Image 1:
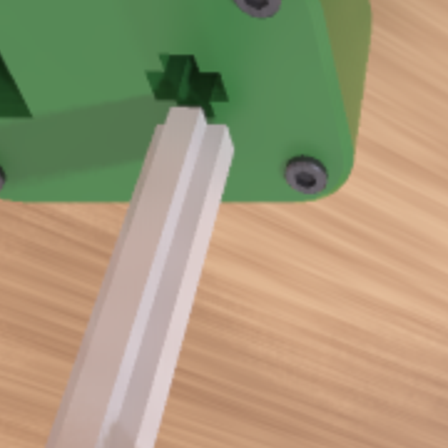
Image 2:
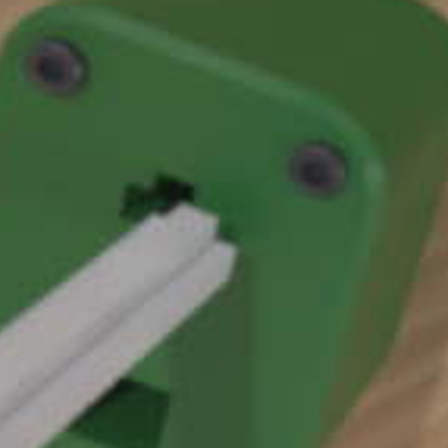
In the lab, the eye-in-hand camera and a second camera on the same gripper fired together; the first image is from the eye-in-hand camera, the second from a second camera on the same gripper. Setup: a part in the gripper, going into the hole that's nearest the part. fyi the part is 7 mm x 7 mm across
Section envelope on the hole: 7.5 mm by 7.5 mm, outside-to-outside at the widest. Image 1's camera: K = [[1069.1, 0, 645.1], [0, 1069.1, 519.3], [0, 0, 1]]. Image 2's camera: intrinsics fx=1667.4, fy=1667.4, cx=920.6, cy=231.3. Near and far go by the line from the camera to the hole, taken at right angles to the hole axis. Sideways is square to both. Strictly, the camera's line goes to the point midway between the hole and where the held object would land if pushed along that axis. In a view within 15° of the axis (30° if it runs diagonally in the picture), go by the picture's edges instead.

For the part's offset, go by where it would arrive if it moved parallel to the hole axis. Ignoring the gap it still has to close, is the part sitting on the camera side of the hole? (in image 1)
No

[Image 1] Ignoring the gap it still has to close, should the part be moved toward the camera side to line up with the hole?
Yes

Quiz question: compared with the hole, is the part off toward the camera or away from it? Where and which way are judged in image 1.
Away from it

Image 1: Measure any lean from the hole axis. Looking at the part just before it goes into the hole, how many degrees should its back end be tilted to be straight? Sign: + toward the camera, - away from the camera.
-3°

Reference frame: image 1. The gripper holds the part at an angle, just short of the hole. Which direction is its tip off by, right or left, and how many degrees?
Right, 2 degrees

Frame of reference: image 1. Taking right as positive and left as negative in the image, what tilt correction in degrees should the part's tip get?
-2°

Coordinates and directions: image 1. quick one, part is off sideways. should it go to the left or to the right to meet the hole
to the left

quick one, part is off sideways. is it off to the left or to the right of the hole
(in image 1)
to the right

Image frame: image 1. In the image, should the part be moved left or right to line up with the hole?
Left
